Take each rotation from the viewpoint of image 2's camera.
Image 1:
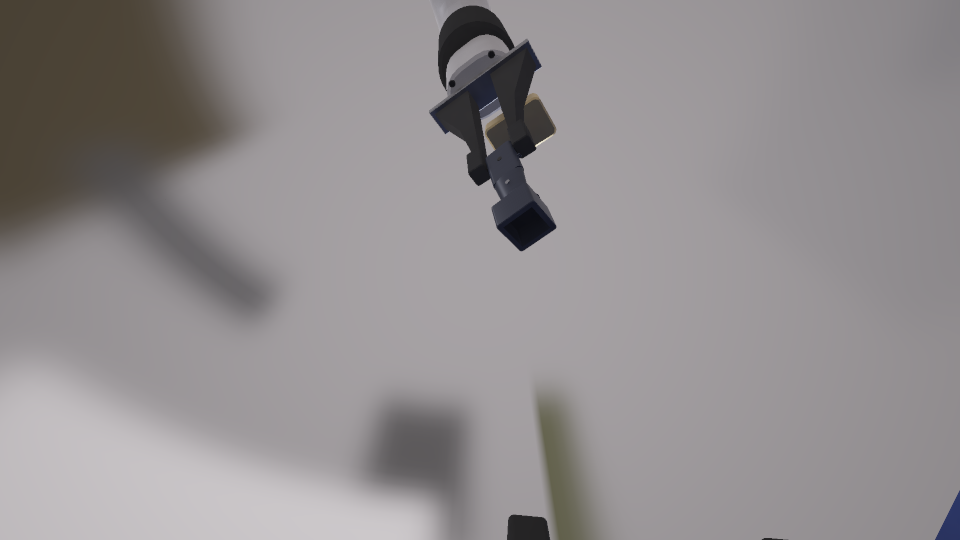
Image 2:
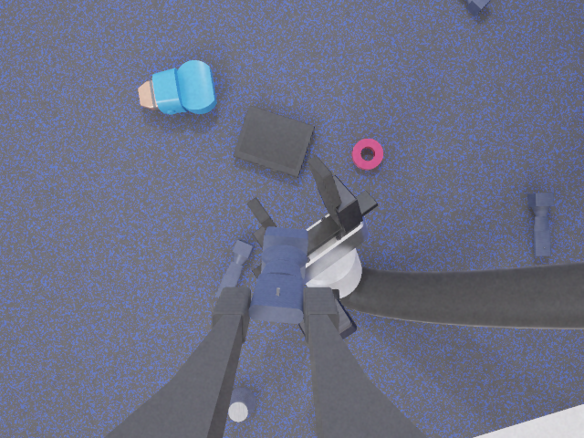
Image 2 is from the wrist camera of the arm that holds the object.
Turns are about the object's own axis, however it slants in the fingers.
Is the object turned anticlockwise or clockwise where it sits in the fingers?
clockwise
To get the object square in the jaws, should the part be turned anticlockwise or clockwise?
anticlockwise
